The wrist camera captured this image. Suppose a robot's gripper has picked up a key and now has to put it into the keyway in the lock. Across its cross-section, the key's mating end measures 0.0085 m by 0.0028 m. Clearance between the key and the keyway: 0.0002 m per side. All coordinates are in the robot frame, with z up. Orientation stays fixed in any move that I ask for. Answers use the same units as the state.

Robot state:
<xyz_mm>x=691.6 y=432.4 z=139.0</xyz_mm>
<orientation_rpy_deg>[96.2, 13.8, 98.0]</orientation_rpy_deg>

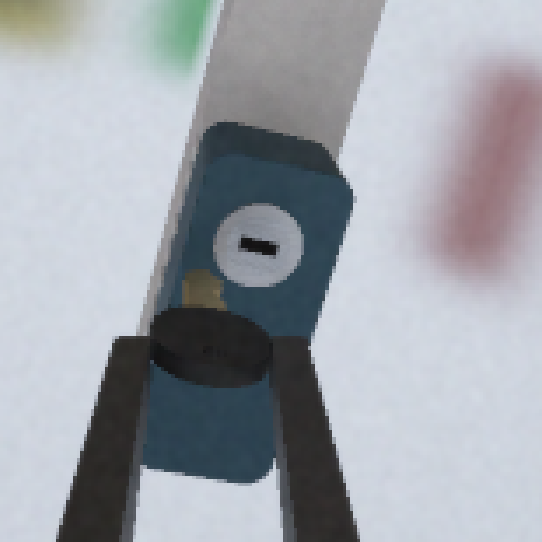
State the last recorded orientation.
[96.2, 13.8, 98.0]
